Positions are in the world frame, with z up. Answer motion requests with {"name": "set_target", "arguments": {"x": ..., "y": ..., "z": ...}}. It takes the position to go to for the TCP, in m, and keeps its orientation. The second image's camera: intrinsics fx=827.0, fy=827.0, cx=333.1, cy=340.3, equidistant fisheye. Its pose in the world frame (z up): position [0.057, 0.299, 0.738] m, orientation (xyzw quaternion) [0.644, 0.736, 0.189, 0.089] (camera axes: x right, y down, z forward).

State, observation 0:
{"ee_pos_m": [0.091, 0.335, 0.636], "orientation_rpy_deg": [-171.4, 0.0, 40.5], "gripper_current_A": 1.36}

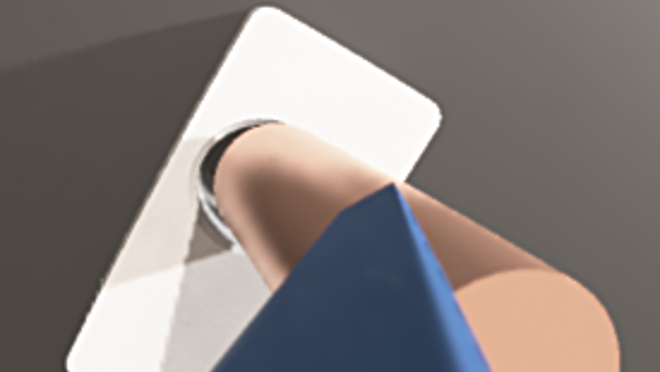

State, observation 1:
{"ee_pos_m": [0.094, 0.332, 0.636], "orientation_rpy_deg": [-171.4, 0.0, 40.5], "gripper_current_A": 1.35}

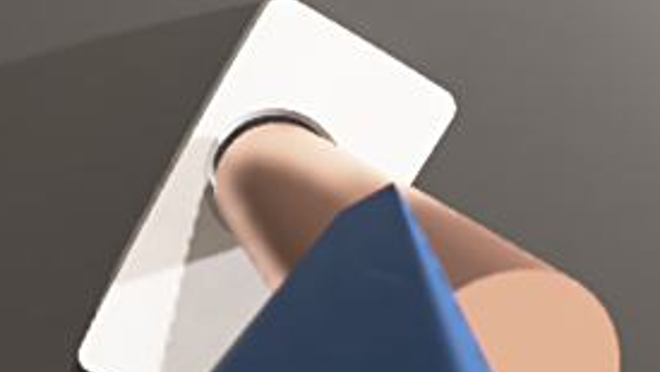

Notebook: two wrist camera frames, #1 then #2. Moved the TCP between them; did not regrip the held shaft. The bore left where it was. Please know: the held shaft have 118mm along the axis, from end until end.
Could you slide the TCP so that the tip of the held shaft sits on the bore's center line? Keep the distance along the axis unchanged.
{"name": "set_target", "arguments": {"x": 0.094, "y": 0.332, "z": 0.636}}

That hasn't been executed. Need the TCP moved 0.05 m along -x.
{"name": "set_target", "arguments": {"x": 0.044, "y": 0.332, "z": 0.636}}

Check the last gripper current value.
1.35 A

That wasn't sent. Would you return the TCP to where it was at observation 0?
{"name": "set_target", "arguments": {"x": 0.091, "y": 0.335, "z": 0.636}}
